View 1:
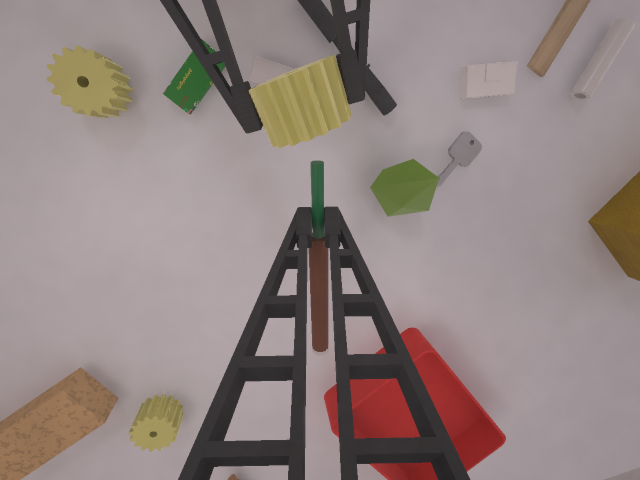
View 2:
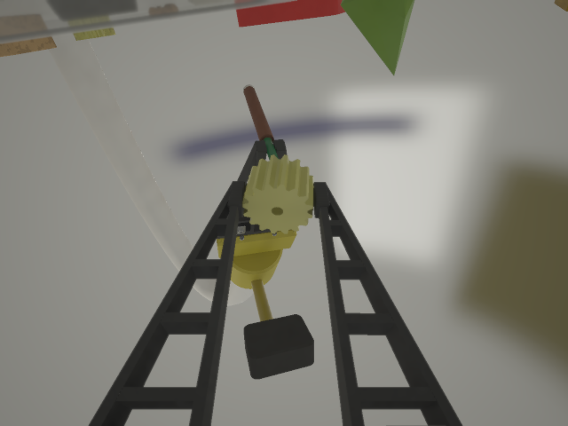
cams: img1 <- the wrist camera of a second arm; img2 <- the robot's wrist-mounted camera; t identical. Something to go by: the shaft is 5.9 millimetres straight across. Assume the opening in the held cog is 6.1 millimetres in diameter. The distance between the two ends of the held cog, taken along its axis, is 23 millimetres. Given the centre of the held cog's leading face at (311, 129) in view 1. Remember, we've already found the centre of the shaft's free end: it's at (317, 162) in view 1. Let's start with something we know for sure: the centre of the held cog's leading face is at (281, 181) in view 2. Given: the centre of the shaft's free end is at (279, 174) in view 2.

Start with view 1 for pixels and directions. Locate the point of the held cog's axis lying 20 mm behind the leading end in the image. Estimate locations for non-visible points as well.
(293, 80)
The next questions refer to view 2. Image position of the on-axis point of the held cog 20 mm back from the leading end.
(277, 206)
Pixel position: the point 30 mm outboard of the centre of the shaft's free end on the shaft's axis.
(292, 209)
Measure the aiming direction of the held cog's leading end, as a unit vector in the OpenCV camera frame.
[0.08, -0.72, 0.69]
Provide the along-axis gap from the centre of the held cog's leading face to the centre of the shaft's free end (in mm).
13 mm
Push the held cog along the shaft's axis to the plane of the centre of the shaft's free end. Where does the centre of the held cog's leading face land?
(276, 167)
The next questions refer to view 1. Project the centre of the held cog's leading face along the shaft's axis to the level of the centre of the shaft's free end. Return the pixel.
(311, 158)
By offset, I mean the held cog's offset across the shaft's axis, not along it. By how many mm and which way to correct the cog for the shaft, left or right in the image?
2 mm right
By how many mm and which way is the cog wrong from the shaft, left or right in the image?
2 mm left
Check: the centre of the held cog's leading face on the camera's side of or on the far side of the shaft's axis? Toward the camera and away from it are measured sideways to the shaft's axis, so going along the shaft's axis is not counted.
far side
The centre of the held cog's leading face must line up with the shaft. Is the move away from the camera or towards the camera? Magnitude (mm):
towards, 5 mm
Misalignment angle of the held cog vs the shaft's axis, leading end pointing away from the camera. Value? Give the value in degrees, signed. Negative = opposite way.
0
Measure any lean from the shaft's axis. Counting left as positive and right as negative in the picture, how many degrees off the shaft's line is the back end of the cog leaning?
19°
